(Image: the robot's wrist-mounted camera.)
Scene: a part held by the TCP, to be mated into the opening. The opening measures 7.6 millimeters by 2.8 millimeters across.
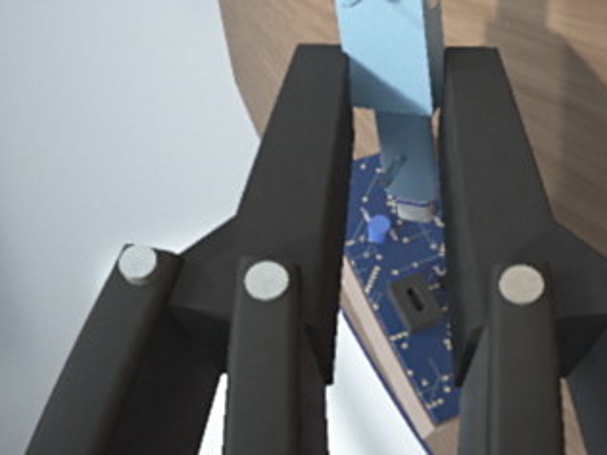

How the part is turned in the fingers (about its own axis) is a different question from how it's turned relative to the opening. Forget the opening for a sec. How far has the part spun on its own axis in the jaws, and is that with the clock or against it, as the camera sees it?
23 degrees with the clock
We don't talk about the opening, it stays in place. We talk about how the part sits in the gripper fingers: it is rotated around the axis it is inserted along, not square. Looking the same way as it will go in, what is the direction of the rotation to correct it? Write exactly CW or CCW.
CCW
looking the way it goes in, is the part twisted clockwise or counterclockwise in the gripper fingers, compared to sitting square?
clockwise
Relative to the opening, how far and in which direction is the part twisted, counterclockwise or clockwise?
It's twisted 42° counterclockwise.
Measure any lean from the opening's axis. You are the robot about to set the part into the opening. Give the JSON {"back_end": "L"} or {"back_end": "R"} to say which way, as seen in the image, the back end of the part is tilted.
{"back_end": "L"}
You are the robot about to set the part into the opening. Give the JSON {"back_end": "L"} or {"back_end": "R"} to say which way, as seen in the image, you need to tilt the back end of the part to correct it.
{"back_end": "R"}
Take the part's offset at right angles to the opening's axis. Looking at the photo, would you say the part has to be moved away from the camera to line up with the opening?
No
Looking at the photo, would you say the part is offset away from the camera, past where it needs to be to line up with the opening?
Yes
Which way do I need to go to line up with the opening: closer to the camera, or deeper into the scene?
Closer to the camera.
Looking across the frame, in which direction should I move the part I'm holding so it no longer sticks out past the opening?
To the right.
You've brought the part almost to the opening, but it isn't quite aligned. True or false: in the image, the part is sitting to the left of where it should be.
True
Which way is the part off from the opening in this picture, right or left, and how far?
Left, 4 mm
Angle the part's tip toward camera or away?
away
